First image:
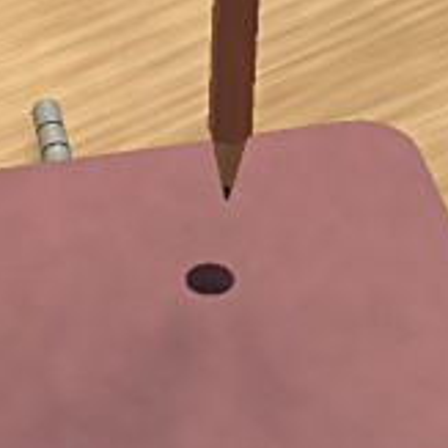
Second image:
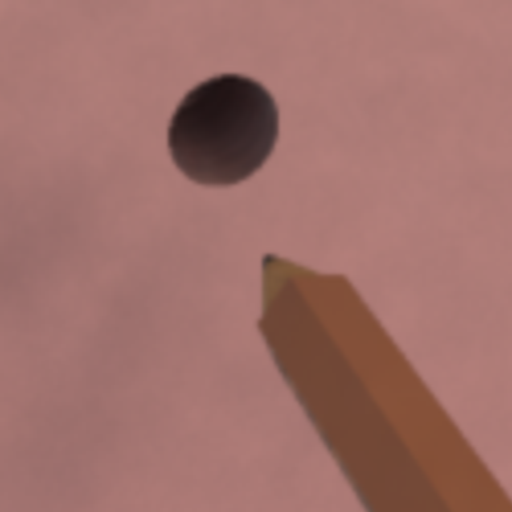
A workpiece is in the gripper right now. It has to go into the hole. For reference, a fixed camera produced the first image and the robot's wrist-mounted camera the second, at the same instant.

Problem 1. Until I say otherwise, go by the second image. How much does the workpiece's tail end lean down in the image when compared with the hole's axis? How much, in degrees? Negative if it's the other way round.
0
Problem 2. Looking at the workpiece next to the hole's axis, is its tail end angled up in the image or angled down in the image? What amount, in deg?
0°
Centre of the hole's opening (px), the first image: (209, 279)
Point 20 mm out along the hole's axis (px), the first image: (213, 193)
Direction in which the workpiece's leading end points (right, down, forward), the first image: [0.02, 0.60, 0.80]
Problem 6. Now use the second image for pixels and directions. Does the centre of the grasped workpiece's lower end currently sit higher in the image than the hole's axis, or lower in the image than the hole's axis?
Lower
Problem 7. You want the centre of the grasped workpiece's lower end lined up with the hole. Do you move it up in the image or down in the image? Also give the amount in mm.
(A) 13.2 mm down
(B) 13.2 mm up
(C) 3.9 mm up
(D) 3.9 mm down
C
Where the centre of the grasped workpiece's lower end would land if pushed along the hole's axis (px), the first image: (222, 290)
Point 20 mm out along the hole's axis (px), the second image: (276, 203)
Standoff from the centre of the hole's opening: 21.3 mm
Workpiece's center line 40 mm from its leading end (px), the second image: (401, 455)
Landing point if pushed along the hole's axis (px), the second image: (213, 178)
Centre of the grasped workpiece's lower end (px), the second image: (267, 258)
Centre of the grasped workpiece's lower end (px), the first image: (226, 198)
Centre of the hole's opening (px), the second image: (223, 131)
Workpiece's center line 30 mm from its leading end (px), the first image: (233, 55)
